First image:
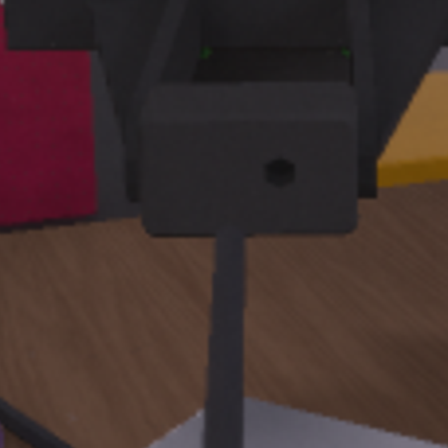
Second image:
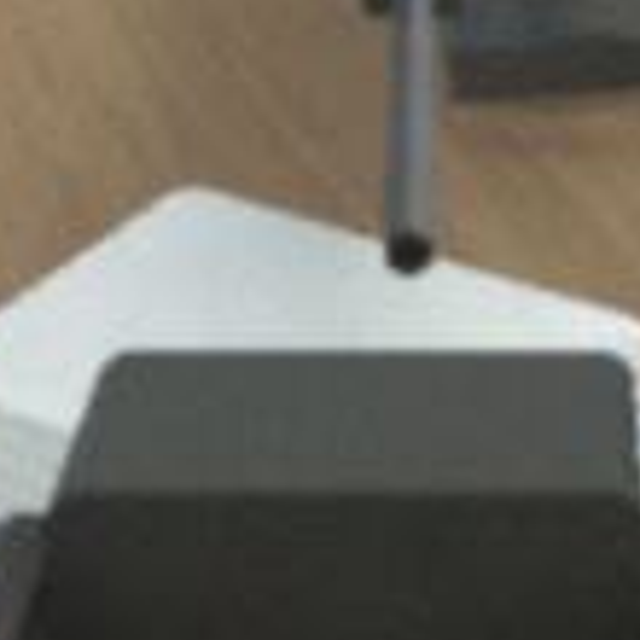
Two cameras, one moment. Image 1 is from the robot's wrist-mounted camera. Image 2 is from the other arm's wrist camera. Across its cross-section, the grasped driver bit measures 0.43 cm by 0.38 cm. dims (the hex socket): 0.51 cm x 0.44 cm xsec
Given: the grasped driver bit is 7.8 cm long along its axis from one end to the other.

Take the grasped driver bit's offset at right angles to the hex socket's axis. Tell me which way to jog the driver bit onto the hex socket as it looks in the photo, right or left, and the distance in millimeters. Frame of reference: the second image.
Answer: Left, 5.3 millimeters
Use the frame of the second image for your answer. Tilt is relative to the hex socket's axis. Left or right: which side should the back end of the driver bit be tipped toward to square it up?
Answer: Right
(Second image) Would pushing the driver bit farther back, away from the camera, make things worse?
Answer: No
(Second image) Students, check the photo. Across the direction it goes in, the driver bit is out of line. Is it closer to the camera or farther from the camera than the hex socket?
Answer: Closer
